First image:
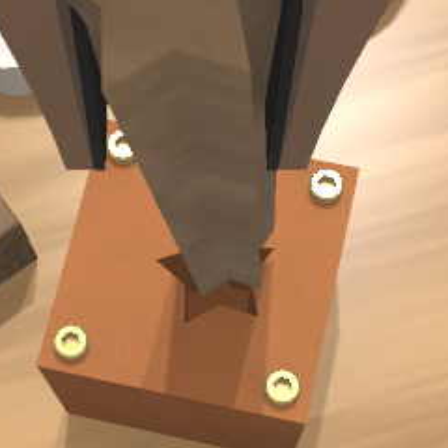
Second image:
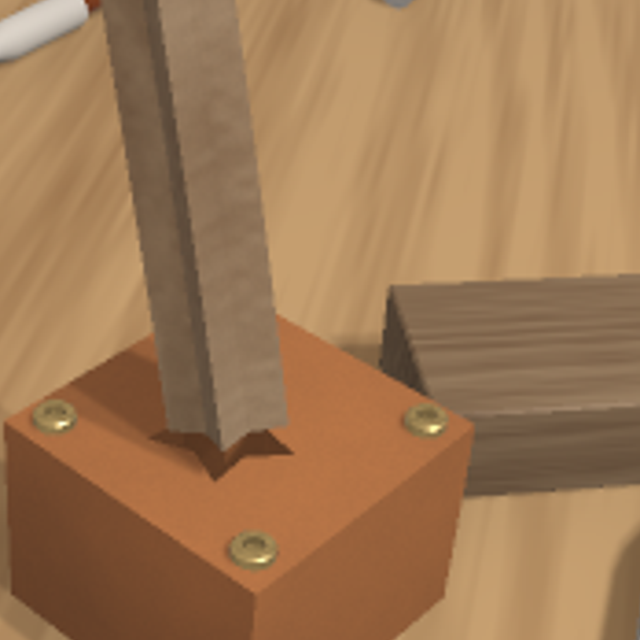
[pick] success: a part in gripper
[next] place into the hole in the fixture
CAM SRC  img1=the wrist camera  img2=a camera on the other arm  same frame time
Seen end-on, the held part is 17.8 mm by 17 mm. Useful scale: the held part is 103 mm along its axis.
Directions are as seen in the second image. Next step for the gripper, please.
Tilt the part's top 10° right and 9° to the near side, pivoting on its tip. Move the part 1 mm left and 3 mm to the far side. Then guide it straight in.
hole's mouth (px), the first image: x=216, y=272
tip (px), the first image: x=227, y=251
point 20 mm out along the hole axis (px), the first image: x=216, y=226
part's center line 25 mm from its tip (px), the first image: x=220, y=220
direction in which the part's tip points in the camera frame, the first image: [0.09, -0.02, 1.00]
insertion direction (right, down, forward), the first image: [0.03, 0.20, 0.98]
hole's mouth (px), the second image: x=223, y=431
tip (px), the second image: x=230, y=418
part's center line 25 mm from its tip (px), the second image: x=209, y=265
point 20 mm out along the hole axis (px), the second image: x=229, y=324
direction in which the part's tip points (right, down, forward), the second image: [0.17, 0.91, 0.37]
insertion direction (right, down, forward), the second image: [0.02, 0.85, 0.53]
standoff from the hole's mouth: 5 mm
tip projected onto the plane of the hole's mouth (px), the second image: x=229, y=443
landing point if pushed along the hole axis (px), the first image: x=227, y=261
